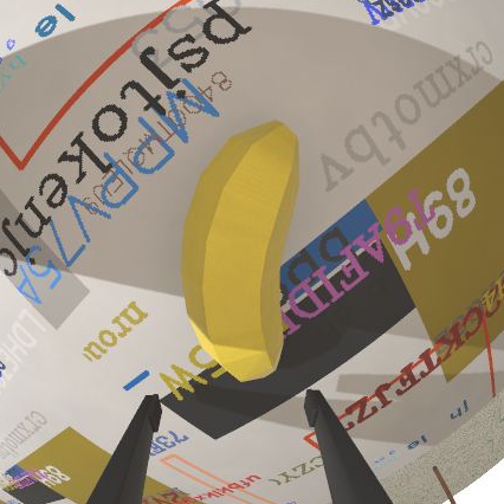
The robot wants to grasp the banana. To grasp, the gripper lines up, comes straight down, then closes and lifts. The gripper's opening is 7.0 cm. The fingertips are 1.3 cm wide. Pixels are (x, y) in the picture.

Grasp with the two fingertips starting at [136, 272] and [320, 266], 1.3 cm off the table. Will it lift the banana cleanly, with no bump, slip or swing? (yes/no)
yes
